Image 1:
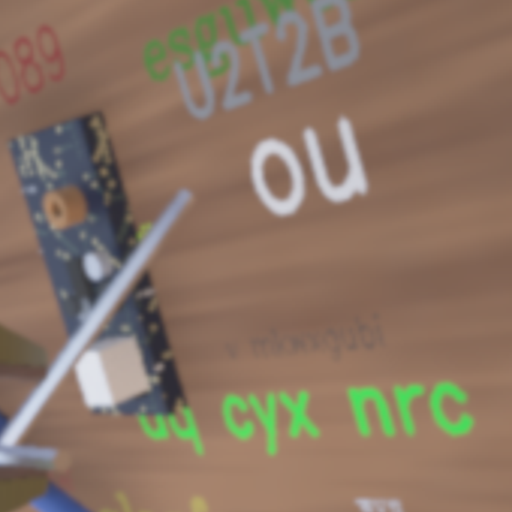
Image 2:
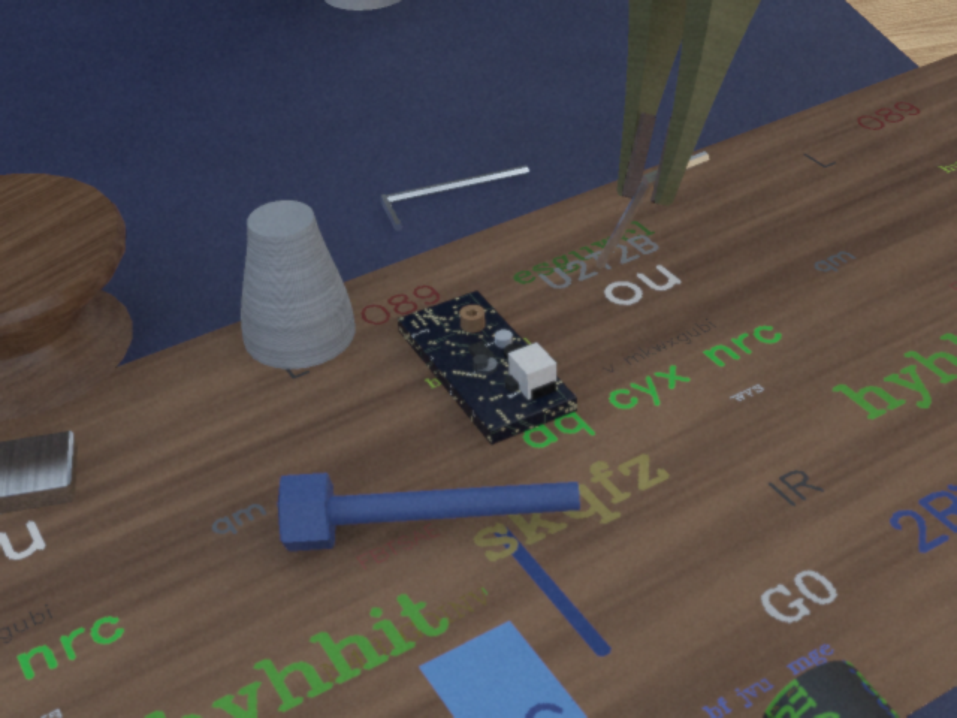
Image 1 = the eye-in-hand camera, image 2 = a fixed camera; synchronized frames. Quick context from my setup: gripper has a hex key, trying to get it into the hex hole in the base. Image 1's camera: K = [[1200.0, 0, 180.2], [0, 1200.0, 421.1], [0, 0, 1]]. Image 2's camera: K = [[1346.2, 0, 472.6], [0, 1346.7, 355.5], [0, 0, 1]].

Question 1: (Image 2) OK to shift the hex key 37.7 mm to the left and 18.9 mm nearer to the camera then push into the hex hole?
No. Swing the hex key's tail end 13 degrees to the left and 28 degrees further from the camera, pivoting on its leading end. Then make that move, and guide it straight in.
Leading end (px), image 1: (187, 194)
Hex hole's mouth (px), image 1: (55, 210)
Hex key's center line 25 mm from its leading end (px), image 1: (100, 314)
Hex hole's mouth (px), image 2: (472, 312)
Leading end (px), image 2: (599, 264)
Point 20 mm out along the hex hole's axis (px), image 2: (468, 255)
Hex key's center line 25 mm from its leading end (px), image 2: (622, 225)
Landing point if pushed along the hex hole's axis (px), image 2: (599, 270)
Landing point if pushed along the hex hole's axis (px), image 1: (196, 191)
